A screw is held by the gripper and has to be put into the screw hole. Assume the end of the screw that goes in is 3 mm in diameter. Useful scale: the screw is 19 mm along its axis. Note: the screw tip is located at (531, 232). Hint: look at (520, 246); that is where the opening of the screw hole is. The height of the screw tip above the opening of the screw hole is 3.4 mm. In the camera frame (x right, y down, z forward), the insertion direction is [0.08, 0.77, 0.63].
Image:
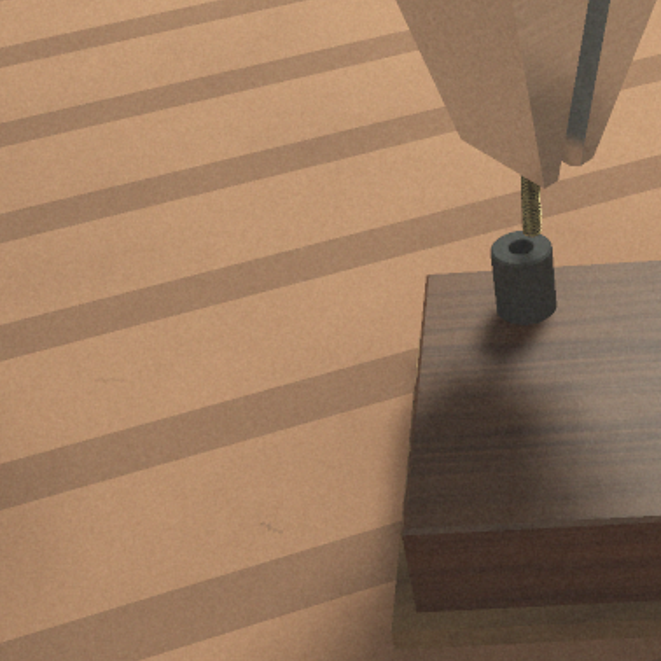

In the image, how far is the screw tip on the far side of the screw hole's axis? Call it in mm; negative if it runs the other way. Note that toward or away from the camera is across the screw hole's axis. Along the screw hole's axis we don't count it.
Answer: -1

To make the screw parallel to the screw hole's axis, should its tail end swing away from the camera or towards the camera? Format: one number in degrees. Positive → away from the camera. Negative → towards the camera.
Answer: -3

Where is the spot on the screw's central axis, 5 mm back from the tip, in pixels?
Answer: (531, 204)

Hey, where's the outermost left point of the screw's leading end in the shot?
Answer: (522, 232)

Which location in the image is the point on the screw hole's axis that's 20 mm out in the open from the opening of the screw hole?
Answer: (510, 136)

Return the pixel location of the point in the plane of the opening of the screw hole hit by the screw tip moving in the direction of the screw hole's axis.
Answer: (533, 250)

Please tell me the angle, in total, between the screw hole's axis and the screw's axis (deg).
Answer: 4
